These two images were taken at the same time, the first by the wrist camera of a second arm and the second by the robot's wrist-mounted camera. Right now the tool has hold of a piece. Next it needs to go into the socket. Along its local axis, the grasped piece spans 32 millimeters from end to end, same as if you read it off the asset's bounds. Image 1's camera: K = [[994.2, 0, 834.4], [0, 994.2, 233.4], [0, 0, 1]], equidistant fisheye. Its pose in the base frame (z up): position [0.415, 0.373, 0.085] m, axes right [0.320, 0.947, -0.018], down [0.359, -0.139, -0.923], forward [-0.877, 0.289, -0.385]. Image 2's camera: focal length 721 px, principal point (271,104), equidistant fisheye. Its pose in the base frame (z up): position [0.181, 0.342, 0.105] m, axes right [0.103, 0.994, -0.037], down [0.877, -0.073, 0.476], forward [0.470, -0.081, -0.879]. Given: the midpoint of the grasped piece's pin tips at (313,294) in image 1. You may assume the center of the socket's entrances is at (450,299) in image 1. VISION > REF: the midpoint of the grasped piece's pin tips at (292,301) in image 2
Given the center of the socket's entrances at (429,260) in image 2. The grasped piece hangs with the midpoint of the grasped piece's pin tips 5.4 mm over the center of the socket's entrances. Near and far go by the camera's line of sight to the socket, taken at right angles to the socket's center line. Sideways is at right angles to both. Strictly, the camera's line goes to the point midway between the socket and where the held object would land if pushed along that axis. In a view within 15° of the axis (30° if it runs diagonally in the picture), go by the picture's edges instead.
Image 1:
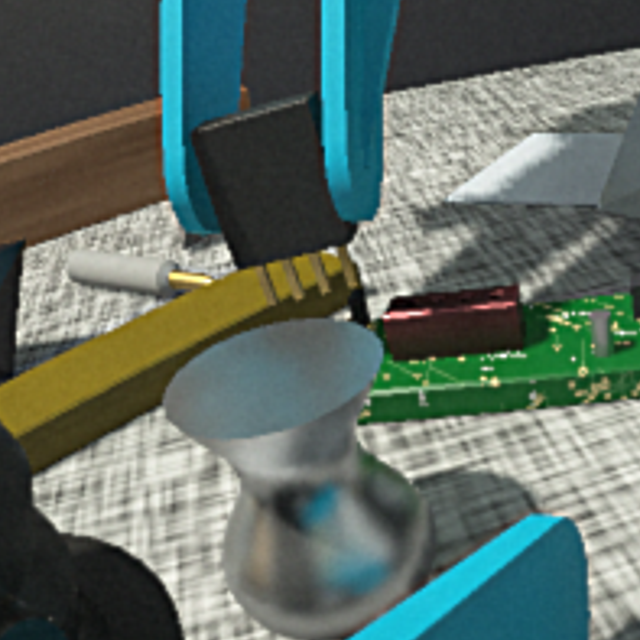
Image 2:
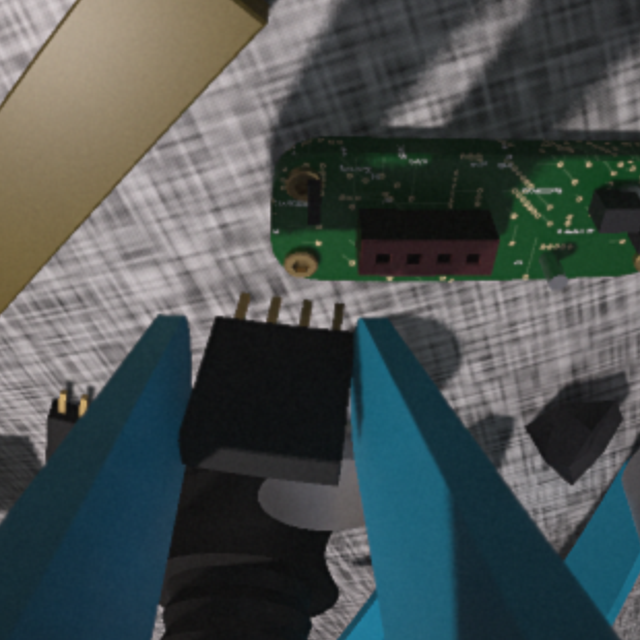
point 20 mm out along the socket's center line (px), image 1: (430,186)
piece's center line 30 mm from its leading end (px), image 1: (255,122)
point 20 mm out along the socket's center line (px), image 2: (447,349)
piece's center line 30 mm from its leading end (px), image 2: (260,454)
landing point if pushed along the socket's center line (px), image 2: (292,279)
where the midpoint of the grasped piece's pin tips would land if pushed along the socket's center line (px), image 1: (320,323)
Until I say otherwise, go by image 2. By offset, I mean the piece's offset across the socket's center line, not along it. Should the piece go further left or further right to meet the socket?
right
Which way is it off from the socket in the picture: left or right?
Left
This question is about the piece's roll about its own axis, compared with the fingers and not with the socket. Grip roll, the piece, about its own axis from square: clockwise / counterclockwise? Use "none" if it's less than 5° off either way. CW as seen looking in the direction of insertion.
none
